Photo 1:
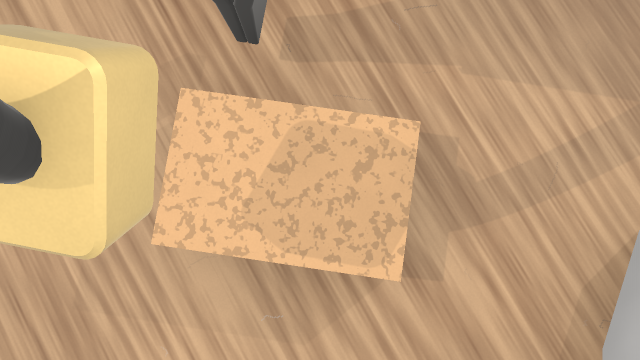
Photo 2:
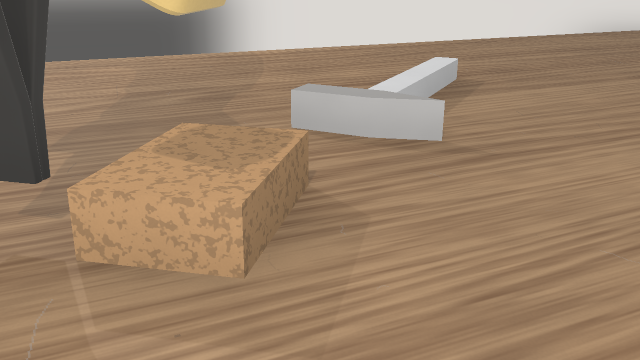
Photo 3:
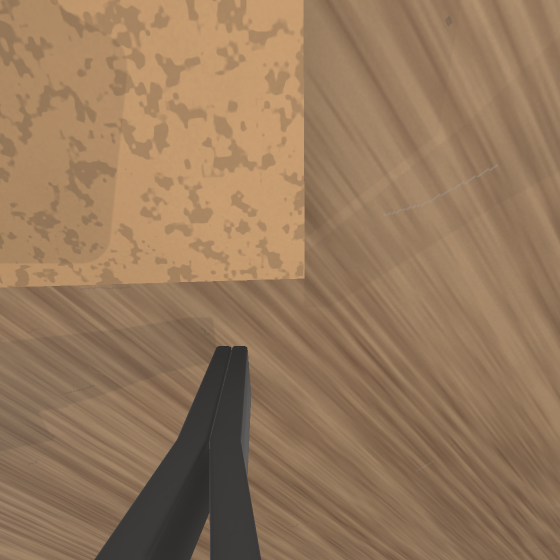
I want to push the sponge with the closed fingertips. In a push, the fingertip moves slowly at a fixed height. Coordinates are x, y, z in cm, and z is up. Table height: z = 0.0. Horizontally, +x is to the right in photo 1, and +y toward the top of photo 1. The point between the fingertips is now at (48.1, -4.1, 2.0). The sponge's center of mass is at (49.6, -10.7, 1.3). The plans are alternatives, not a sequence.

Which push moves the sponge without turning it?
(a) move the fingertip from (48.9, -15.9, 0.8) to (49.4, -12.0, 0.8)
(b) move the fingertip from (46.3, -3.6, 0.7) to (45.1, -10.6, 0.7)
(a)

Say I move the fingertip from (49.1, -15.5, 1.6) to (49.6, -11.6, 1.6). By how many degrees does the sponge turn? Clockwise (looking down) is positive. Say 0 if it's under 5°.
0

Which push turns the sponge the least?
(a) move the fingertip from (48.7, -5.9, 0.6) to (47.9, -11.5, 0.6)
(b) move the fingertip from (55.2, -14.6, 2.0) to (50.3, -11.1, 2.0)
(b)

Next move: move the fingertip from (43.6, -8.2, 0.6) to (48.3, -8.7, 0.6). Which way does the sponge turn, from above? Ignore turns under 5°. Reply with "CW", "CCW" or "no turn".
CW

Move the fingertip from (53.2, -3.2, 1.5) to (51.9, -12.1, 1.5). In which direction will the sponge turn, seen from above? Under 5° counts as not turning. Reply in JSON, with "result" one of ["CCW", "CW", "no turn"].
{"result": "CW"}

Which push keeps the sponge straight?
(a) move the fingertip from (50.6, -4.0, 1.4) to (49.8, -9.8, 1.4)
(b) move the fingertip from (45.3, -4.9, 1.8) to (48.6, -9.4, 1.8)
(a)

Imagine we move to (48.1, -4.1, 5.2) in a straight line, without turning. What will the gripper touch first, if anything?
Nothing

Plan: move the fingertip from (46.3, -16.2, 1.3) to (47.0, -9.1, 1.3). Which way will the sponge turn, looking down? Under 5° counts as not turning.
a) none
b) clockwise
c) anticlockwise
b

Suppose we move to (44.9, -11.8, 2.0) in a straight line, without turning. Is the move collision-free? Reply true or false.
false

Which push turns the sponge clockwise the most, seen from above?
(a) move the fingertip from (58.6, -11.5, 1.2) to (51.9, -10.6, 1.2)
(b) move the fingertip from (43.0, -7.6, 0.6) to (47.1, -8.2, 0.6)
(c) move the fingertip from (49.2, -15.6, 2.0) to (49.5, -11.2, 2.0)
(b)

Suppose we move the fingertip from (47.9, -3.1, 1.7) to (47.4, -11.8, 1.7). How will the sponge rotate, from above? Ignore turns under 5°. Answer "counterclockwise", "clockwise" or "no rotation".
counterclockwise

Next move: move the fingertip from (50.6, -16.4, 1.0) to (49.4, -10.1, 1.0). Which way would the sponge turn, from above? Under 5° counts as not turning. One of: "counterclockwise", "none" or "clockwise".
none

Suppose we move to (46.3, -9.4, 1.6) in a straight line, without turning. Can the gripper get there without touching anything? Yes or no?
No
